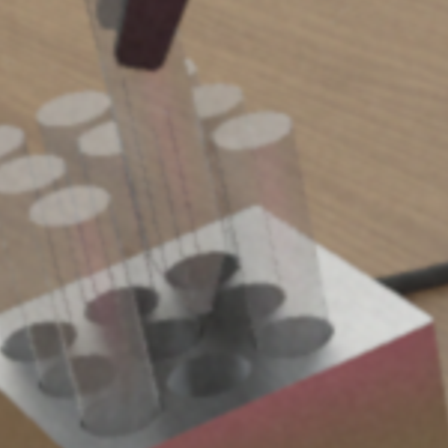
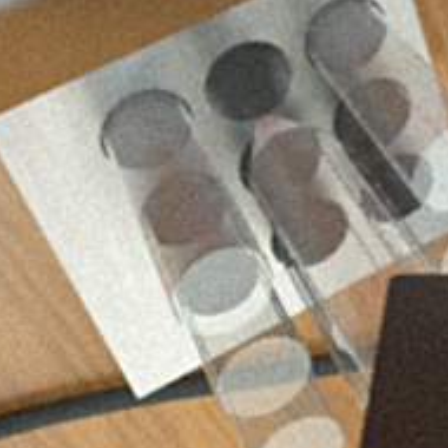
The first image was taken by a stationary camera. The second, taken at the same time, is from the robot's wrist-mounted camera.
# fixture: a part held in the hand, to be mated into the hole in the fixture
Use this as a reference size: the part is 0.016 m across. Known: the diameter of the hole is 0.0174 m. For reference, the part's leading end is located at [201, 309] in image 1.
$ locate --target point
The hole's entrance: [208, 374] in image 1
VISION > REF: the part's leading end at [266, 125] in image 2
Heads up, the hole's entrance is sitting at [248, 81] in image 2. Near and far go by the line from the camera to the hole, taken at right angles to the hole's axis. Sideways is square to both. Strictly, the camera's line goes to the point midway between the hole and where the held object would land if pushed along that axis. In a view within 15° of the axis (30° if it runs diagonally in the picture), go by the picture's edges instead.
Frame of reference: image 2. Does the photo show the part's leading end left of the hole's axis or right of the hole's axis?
left
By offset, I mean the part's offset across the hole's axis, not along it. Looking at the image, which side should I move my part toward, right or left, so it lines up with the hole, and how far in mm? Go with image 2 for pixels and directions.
Right, 1.6 mm
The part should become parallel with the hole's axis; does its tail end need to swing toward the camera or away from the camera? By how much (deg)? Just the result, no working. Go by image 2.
0 degrees
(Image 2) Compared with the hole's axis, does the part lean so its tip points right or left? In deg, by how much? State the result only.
left, 1 degree
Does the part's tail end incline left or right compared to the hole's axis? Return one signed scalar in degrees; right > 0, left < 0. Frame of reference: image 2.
+1
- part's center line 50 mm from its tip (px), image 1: [149, 88]
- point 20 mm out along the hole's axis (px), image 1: [190, 291]
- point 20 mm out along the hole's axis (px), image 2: [284, 135]
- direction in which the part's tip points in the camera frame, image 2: [-0.44, -0.39, 0.81]
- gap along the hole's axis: 15.2 mm
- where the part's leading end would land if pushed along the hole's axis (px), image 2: [240, 84]
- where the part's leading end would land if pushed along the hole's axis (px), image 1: [215, 372]
